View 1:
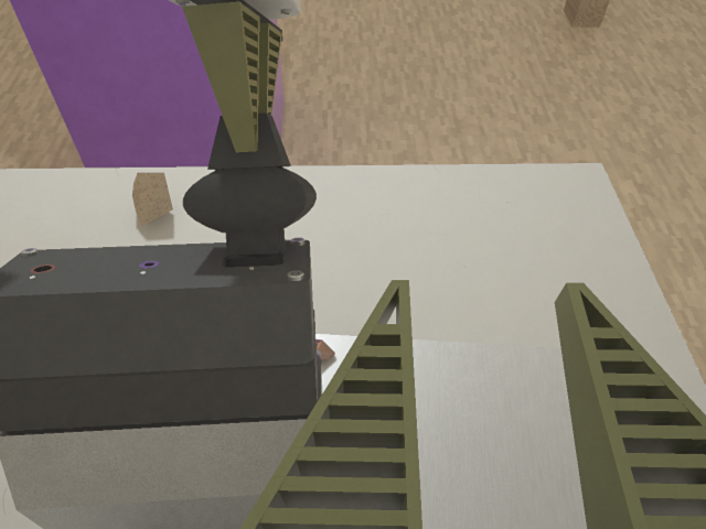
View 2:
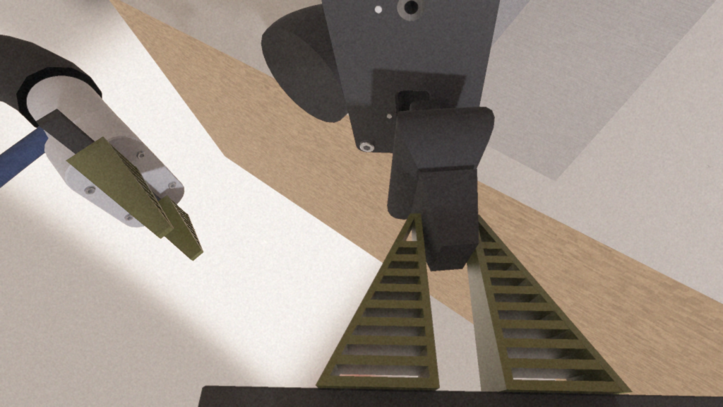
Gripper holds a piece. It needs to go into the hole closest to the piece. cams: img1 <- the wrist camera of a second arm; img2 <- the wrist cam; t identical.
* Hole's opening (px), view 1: (253, 260)
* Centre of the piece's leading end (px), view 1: (256, 252)
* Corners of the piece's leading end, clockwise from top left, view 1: (227, 255), (234, 252), (285, 250), (280, 253)
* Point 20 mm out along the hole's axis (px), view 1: (249, 215)
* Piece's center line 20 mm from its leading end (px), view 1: (253, 205)
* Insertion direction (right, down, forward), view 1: [0.02, 0.92, 0.38]
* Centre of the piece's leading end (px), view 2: (420, 122)
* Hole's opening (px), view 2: (413, 116)
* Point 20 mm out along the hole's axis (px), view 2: (408, 156)
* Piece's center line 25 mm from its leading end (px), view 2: (433, 173)
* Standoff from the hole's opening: 2.2 mm
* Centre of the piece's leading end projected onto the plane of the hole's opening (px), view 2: (421, 118)
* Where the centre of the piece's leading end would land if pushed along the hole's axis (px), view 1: (257, 257)

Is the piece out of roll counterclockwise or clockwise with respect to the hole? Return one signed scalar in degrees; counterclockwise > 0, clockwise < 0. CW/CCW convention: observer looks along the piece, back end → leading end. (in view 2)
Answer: -8

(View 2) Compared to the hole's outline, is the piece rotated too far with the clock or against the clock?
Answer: with

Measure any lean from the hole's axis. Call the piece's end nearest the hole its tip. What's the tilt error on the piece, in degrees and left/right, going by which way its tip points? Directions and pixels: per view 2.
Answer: 14° left

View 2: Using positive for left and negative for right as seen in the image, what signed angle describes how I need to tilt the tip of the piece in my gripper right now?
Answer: -14°

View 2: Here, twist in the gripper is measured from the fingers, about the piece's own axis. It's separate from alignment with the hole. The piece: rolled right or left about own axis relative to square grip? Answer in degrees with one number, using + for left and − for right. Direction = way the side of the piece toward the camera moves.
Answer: 0

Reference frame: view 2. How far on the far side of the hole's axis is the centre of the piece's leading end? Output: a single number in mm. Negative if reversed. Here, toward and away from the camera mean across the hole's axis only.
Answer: +0.9

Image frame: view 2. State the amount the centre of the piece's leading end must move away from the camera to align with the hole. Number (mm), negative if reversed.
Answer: -0.9

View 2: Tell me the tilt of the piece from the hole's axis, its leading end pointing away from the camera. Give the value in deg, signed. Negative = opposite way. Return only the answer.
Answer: +2

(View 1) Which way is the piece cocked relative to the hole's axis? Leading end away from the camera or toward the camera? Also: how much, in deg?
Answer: 14° toward

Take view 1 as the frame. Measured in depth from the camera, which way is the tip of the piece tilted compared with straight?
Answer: Toward the camera
